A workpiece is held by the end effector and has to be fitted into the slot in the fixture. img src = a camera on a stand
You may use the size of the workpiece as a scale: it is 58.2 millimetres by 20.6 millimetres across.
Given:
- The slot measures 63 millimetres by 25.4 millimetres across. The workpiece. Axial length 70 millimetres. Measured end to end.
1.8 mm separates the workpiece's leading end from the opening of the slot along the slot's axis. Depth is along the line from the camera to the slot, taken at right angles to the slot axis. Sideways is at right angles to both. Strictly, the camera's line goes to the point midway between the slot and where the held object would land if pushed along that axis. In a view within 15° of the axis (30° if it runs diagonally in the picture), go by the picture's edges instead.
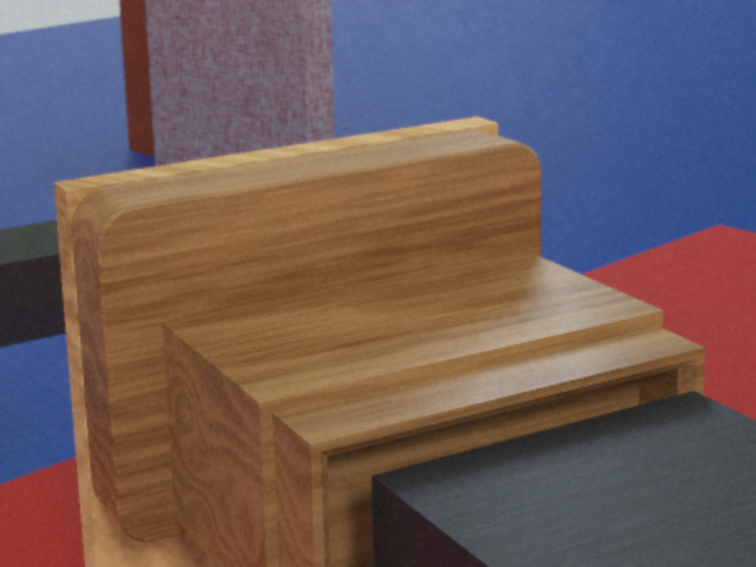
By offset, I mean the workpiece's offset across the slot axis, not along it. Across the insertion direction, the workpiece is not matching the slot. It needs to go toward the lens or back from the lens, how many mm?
Toward the lens, 1.8 mm.
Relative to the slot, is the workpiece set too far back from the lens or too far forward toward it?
Too far back from the lens, 1.8 mm.
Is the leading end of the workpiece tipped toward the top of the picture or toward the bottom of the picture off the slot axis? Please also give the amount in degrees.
down, 0.6 degrees
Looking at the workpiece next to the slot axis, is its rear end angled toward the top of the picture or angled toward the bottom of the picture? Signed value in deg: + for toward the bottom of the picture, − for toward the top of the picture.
-0.6
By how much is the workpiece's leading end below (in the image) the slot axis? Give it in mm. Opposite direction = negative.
-1.6
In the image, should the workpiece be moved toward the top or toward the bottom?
Bottom
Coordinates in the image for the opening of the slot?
[520, 492]
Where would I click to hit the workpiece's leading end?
[540, 493]
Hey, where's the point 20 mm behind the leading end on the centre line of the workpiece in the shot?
[627, 551]
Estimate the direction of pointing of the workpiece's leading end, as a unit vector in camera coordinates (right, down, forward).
[-0.41, -0.20, 0.89]
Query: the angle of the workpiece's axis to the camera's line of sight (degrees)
44.1 degrees
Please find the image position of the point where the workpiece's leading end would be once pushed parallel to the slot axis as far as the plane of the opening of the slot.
[533, 488]
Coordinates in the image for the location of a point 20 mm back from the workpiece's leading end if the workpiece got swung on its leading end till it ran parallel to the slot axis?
[627, 552]
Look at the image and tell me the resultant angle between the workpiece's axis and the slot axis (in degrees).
0.6 degrees
